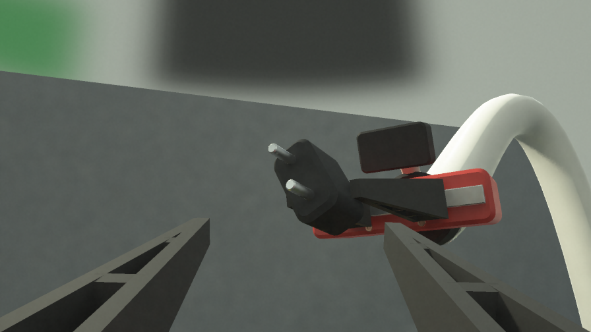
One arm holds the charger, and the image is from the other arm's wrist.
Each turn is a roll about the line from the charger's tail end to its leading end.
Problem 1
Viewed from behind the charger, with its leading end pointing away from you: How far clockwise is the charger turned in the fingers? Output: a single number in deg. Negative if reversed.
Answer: +28
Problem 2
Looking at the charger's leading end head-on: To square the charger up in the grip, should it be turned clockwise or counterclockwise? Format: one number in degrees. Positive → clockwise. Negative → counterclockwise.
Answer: +28
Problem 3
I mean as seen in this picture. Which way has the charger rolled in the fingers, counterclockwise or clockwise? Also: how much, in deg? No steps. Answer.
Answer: 28° counterclockwise
